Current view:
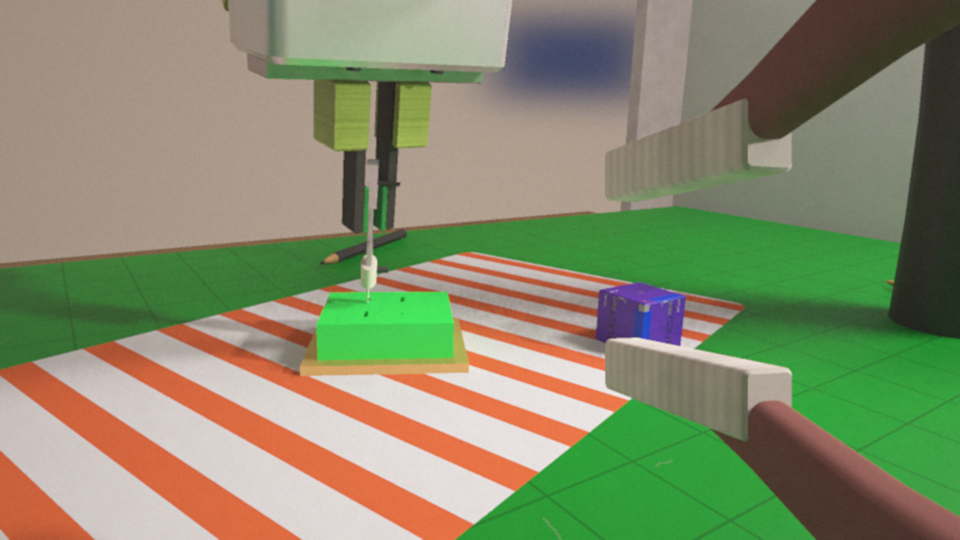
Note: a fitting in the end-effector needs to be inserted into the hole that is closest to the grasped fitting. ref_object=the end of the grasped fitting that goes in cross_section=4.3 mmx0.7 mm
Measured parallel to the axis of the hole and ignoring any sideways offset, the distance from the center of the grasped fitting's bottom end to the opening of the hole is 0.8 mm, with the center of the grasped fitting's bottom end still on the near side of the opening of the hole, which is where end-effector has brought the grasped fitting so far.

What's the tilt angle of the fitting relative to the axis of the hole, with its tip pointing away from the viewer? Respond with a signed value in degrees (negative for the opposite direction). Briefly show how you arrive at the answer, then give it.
If it were straight, the fitting would be seen about 73° from end-on
It's seen about 55° from end-on
Its tail end leans 73 - 55 = 18° toward the viewer, so its tip points away from the viewer
Answer: +18

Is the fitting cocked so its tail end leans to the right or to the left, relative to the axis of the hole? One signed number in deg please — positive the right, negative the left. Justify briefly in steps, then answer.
Tip at x=367, y=300
50 mm back along its center line: x=371, y=199
If it were straight, that would be at x=365, y=188
The difference has a component of 5.2 px to the right
At about 2.43 px/mm, that's 5.2 / 2.43 = 2.1 mm
Its tail end leans asin(2.1 / 50) = 2° that way, so its tip points to the left
Answer: +2

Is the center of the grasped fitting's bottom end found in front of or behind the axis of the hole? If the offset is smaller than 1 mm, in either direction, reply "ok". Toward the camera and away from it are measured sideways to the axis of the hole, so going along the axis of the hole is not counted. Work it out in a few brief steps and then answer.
Tip at x=367, y=300, hole at x=368, y=299
Gap along the axis ≈ 0.8 mm
Pushed straight in, it lands at x=367, y=302
Its miss has a component of 2.6 px toward the viewer
Scale that way ≈ 0.64 px/mm
Offset = 2.6 / 0.64 = 4.1 mm
Answer: In front

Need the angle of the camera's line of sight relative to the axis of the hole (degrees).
73 degrees

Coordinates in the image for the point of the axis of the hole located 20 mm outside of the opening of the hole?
x=368, y=256

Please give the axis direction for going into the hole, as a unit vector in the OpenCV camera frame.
[-0.03, 0.97, 0.24]
